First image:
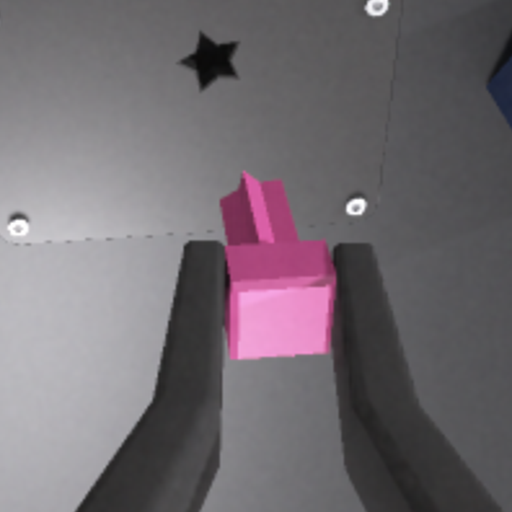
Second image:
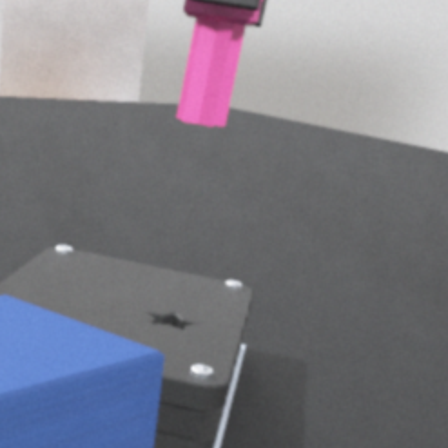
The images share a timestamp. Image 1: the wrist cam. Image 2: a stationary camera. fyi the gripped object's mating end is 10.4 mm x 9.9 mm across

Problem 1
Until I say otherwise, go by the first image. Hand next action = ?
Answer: Shift the gripped object 2 mm left and 3 mm toward the camera. Then slide it straight in.
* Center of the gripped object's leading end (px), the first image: (253, 197)
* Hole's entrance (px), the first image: (211, 61)
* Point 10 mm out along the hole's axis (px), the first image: (216, 85)
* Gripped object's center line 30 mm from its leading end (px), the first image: (283, 323)
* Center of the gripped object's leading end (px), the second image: (199, 122)
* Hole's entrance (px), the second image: (171, 320)
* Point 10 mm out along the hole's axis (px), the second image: (179, 278)
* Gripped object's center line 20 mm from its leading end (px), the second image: (219, 23)
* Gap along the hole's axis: 45 mm
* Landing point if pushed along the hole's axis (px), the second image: (160, 320)
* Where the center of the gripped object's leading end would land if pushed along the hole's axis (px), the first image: (222, 71)
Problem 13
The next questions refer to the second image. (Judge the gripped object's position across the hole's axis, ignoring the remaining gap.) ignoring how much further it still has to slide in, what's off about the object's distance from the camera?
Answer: it's too close
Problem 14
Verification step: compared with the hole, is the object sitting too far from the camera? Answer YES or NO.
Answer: NO
